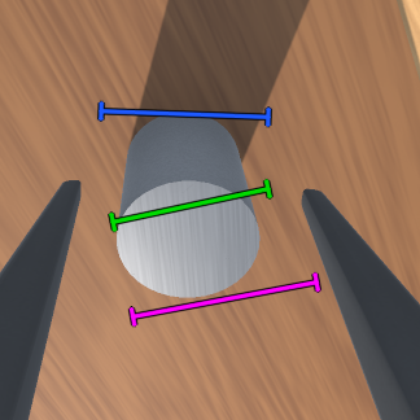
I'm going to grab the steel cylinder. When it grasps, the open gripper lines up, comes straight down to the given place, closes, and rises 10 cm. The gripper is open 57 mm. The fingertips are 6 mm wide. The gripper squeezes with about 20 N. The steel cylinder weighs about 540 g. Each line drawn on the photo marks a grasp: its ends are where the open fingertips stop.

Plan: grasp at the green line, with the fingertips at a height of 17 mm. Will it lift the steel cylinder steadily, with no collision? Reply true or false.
true
